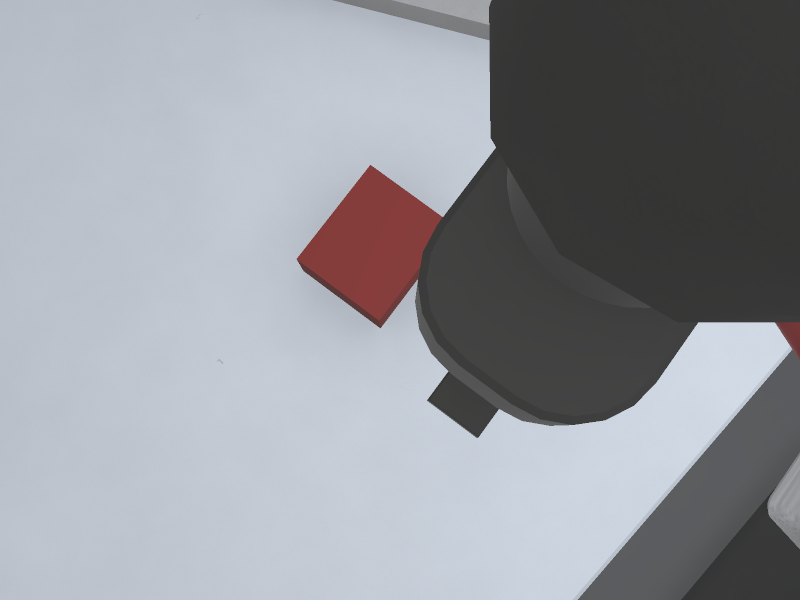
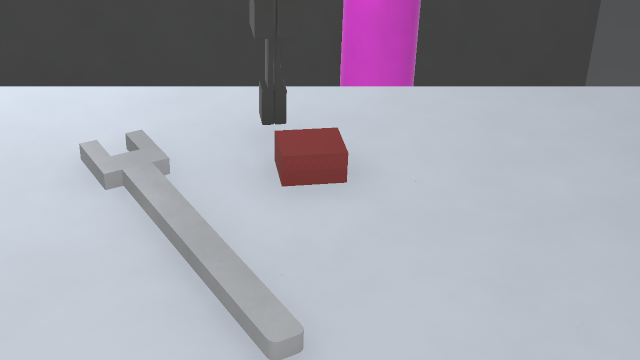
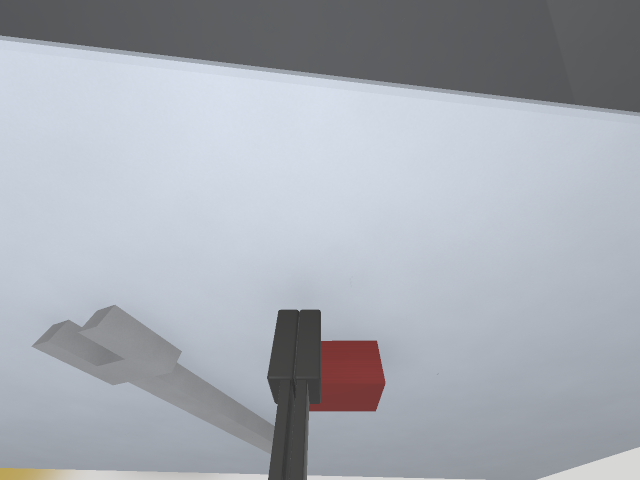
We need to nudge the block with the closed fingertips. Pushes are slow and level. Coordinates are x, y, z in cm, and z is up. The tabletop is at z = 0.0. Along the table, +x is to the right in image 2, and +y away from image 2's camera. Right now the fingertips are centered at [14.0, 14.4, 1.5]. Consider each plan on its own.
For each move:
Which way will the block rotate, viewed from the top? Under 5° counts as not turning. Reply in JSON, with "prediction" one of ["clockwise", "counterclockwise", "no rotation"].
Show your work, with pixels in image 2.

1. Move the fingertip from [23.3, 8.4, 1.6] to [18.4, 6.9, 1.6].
Center of mass: [310, 156]
Path: [396, 156] to [328, 164]
Looking along the push, its line passes 2.2 cm left of the center of mass.
Pushing on the left turns it clockwise.
Answer: {"prediction": "clockwise"}

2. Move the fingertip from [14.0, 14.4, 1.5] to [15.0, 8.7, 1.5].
Center of mass: [310, 156]
Path: [272, 118] to [282, 152]
Looking along the push, its line passes 2.0 cm right of the center of mass.
Pushing on the right turns it counterclockwise.
Answer: {"prediction": "counterclockwise"}

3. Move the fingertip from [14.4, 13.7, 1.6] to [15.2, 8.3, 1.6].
Center of mass: [310, 156]
Path: [276, 121] to [284, 154]
Looking along the push, its line passes 1.9 cm right of the center of mass.
Pushing on the right turns it counterclockwise.
Answer: {"prediction": "counterclockwise"}
